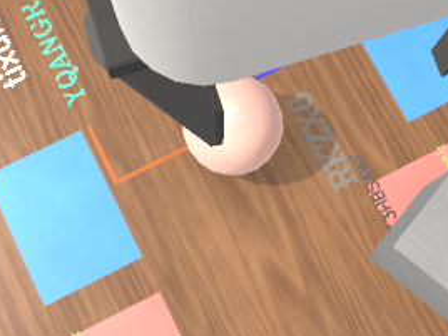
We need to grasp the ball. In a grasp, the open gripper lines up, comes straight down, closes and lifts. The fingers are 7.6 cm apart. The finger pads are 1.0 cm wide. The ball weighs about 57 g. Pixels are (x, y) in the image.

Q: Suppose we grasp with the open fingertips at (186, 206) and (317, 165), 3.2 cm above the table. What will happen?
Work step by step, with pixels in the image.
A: Way in: clear.
Between the pads: nothing. They close 0.5 cm to the side of it.
Answer: The fingers miss it, and close on air.
